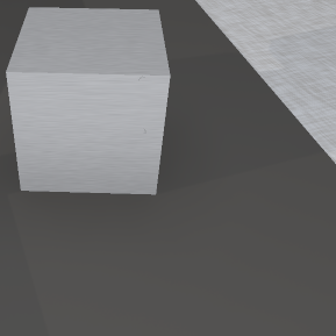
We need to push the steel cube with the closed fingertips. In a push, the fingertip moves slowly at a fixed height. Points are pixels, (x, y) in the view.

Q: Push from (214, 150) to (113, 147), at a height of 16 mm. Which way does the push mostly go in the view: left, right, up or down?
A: left

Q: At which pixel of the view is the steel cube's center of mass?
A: (90, 98)

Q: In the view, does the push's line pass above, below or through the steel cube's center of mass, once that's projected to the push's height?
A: Below it

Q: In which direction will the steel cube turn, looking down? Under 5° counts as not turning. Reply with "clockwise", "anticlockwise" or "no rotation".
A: clockwise
